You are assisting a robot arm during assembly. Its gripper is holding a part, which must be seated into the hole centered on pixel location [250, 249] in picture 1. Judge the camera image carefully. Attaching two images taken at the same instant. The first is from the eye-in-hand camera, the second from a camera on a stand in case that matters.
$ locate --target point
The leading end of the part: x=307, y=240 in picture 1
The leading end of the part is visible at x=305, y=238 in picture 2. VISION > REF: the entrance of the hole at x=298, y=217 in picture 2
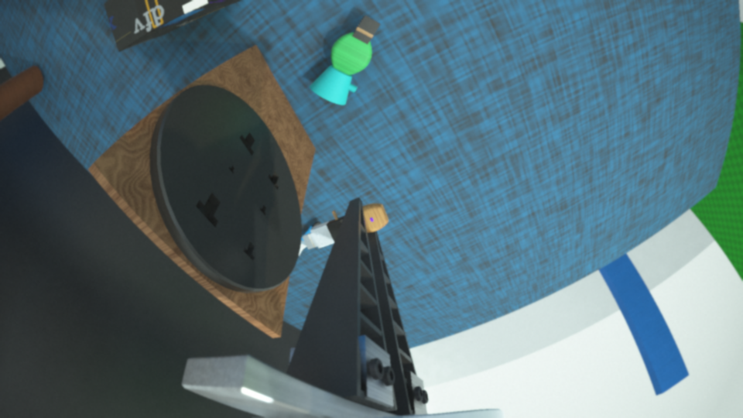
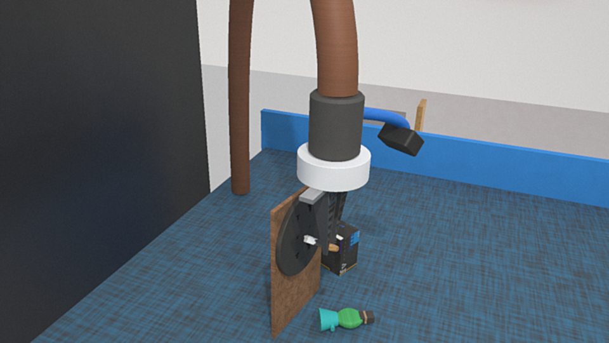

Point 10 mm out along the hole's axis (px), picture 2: x=304, y=220

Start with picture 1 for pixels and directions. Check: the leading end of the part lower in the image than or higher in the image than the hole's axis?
Lower
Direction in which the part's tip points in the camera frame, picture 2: [-0.87, -0.23, 0.43]

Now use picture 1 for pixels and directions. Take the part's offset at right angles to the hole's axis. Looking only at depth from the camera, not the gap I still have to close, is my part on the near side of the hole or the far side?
It's on the far side.

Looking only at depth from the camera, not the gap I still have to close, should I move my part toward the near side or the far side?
Toward the near side.
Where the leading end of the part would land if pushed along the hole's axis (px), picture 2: x=290, y=232
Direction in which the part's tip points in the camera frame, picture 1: [-0.91, 0.33, 0.24]
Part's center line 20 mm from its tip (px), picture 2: x=319, y=243
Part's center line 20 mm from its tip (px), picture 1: x=340, y=228

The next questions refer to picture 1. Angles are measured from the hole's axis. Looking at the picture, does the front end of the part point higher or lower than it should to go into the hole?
lower

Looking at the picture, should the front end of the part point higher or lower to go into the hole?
higher

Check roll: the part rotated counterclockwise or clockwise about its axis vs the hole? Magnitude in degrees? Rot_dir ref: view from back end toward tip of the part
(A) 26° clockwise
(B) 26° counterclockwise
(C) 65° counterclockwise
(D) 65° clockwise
A
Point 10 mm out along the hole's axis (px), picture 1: x=265, y=244
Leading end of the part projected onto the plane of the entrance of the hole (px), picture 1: x=274, y=250
